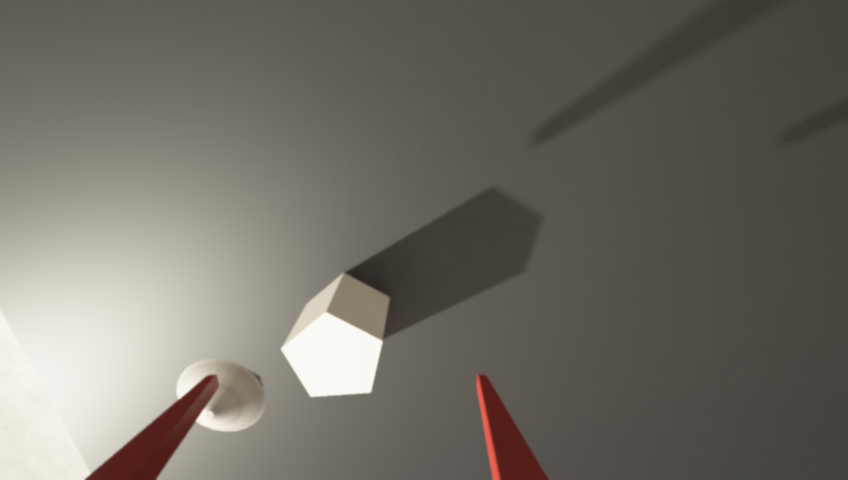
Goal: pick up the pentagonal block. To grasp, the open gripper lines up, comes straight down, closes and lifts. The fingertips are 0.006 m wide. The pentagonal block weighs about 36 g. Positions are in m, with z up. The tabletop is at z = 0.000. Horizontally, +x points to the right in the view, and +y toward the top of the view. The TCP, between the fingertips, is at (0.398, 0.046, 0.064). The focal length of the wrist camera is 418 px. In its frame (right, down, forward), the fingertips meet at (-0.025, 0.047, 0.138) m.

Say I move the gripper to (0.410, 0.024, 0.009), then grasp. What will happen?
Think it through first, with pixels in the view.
Open fingertips: (305, 344) and (487, 344)
Their height above the table: 0.009 m
Way in: clear.
The fingers overlap it by 0.029 m from their tips.
They meet a corner or a slope.
That's too steep for friction to hold.
Answer: It slips out as the fingers close.

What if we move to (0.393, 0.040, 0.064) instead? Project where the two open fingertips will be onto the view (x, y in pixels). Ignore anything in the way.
(207, 395) and (462, 395)
